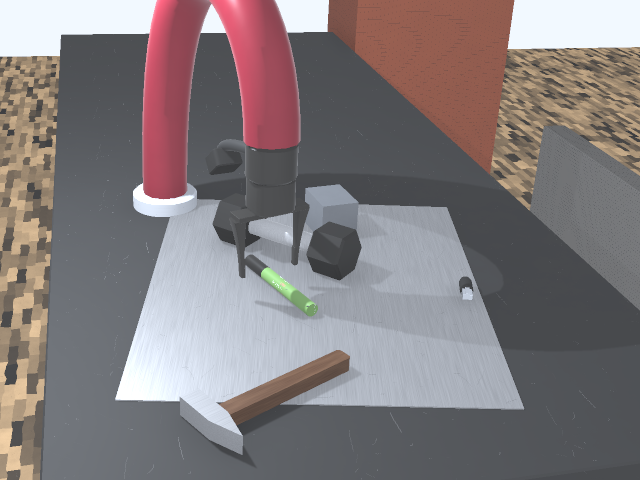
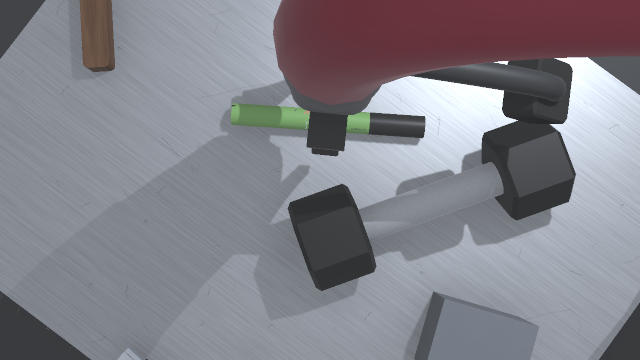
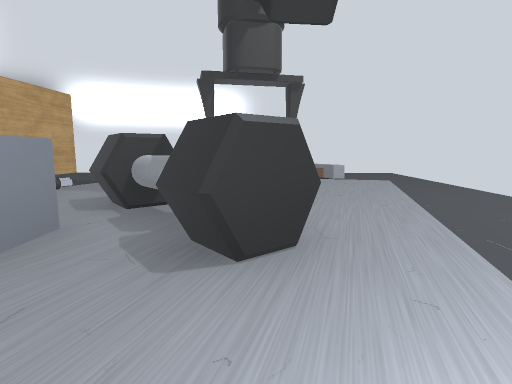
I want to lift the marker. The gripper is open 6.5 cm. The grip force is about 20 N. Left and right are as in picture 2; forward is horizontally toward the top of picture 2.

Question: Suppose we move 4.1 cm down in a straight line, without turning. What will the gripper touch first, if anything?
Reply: The table
